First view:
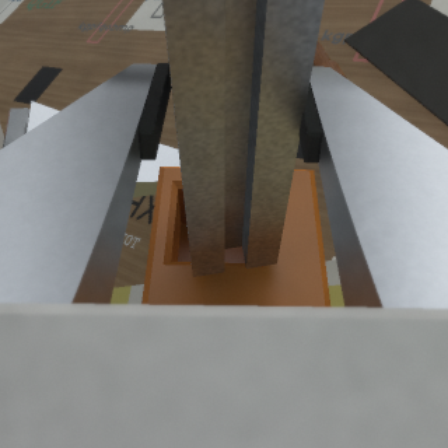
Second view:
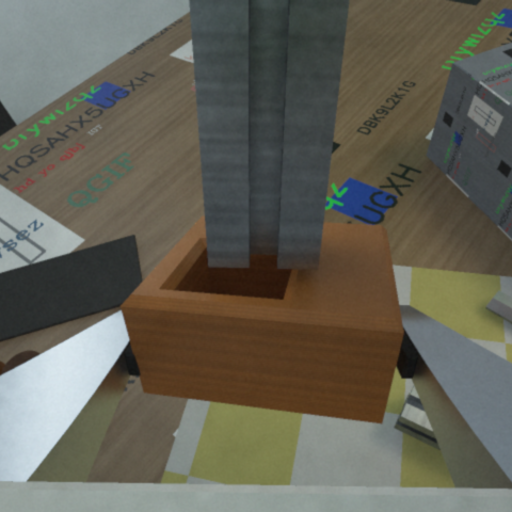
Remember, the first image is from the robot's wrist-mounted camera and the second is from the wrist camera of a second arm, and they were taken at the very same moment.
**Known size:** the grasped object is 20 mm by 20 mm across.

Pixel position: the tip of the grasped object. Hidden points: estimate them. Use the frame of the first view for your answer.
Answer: (228, 231)
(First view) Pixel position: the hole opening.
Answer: (214, 221)
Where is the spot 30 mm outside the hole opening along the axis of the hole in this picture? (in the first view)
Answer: (215, 149)
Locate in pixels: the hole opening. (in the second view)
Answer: (238, 264)
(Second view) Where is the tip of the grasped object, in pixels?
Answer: (264, 244)
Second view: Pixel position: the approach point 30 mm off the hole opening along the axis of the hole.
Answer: (228, 90)
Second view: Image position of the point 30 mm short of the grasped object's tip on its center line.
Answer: (267, 66)
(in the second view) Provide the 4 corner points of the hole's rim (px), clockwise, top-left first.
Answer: (205, 240), (296, 246), (282, 294), (170, 285)
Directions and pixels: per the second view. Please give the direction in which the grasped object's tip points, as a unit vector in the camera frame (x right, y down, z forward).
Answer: [-0.02, 0.80, 0.60]
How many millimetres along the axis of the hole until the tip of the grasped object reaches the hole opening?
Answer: 3.0 mm
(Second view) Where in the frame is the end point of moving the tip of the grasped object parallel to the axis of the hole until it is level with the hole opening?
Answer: (264, 258)
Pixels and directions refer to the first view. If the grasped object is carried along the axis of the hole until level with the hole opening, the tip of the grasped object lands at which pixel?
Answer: (228, 237)
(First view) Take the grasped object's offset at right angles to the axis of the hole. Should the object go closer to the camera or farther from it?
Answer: Farther
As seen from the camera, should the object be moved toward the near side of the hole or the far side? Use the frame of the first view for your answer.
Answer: far
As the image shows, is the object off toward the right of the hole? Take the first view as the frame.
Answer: Yes
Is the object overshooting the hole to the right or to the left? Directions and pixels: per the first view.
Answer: right
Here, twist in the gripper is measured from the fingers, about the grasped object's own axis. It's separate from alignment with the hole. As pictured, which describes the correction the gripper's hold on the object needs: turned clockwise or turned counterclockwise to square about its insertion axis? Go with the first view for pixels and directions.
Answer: It needs to be turned clockwise.
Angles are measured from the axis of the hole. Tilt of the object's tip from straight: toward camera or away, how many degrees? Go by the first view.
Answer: Away, 2°
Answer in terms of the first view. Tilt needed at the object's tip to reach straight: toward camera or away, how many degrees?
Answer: Toward, 2°
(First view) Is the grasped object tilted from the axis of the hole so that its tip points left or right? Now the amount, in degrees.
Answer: Right, 1°
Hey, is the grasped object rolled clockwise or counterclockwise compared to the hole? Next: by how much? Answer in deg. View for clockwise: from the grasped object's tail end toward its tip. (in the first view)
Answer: Counterclockwise, 10°
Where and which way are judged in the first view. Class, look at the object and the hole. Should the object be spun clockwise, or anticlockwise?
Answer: clockwise
